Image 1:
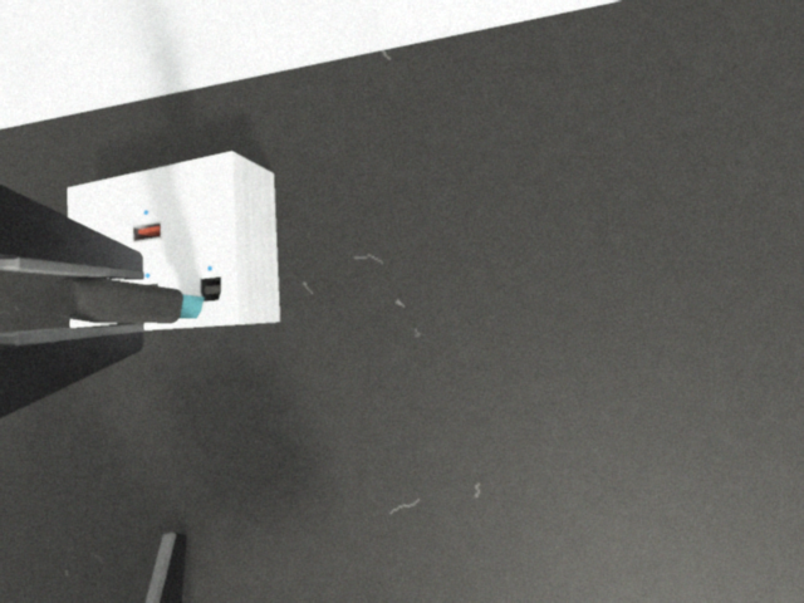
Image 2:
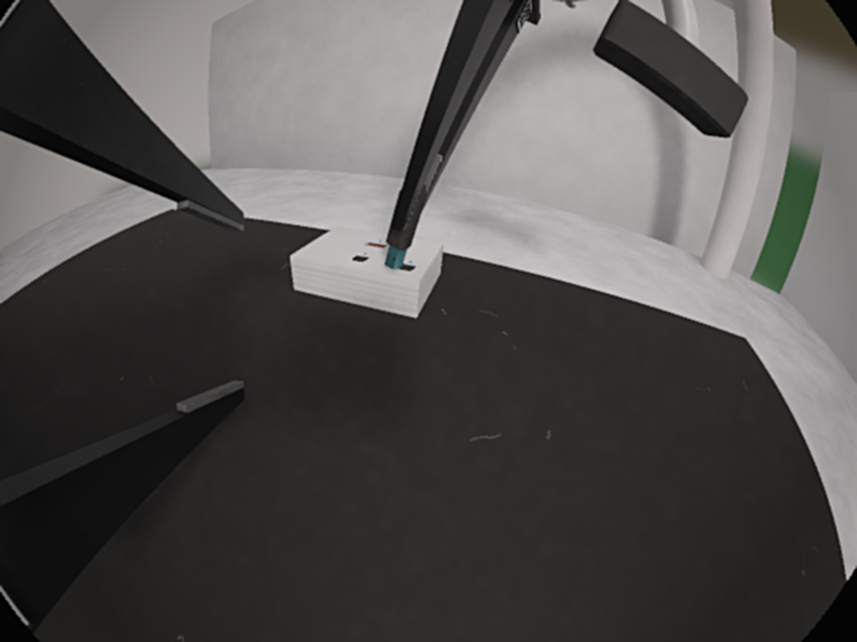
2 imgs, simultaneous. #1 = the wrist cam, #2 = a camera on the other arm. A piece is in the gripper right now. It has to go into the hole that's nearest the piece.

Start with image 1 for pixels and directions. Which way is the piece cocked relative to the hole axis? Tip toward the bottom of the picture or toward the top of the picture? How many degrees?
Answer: Down, 2 degrees

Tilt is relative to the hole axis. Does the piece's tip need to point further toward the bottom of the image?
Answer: No

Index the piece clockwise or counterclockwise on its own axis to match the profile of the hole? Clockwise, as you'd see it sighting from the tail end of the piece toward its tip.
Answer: Counterclockwise

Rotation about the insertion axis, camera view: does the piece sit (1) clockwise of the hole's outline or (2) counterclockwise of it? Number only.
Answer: 1

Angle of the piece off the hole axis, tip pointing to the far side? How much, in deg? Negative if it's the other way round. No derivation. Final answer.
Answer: +12

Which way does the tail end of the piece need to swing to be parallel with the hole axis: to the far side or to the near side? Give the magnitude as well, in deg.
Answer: Far side, 12 degrees

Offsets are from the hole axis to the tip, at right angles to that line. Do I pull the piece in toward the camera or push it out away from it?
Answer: Pull it in toward the camera, 5.4 mm.

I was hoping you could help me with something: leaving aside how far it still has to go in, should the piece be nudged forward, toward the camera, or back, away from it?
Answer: forward

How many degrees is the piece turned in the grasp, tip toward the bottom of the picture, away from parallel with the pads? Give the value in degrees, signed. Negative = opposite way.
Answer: +3
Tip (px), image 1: (191, 306)
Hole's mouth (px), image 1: (211, 289)
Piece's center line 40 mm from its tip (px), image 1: (77, 298)
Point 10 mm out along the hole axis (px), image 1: (185, 287)
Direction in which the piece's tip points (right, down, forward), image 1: [0.11, 0.06, 0.99]
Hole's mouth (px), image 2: (406, 267)
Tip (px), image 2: (392, 265)
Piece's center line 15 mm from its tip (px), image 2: (399, 239)
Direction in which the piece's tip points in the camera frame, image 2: [-0.28, 0.79, 0.55]
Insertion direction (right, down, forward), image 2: [-0.08, 0.84, 0.54]
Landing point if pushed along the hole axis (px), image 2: (392, 269)
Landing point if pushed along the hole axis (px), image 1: (196, 306)
